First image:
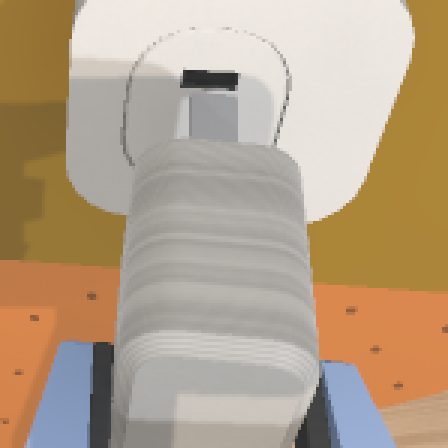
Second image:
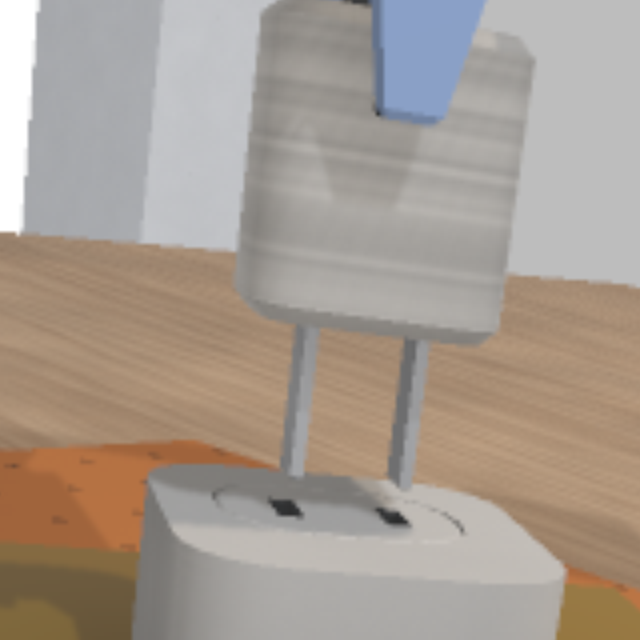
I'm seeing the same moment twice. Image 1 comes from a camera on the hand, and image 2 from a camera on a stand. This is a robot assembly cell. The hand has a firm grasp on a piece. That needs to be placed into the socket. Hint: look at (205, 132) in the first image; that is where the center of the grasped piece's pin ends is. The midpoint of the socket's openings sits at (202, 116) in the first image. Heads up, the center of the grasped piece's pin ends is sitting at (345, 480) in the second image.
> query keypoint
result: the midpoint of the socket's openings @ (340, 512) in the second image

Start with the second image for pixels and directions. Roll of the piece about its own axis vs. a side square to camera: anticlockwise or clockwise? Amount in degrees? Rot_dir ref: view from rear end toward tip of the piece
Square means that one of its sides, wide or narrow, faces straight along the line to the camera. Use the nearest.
13° anticlockwise
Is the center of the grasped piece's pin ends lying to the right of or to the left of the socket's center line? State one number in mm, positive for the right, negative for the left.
+0.1
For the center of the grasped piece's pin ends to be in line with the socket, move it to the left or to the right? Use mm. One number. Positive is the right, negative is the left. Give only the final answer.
-0.1
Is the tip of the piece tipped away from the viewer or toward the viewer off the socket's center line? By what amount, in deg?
2° toward
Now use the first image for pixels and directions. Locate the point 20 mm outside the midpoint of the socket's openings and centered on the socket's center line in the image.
(207, 208)
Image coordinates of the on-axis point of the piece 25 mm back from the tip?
(205, 256)
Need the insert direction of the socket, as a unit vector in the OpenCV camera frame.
[0.09, -0.76, 0.65]
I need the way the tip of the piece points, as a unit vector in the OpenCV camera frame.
[0.13, -0.75, 0.64]
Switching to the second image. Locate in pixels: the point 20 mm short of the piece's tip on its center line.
(365, 307)
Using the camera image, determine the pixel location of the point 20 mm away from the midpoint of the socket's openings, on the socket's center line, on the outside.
(361, 343)
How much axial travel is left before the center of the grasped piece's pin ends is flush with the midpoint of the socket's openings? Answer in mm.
4.0 mm
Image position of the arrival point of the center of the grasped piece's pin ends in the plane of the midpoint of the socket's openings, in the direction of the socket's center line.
(341, 513)
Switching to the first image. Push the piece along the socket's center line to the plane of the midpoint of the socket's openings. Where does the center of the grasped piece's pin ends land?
(204, 115)
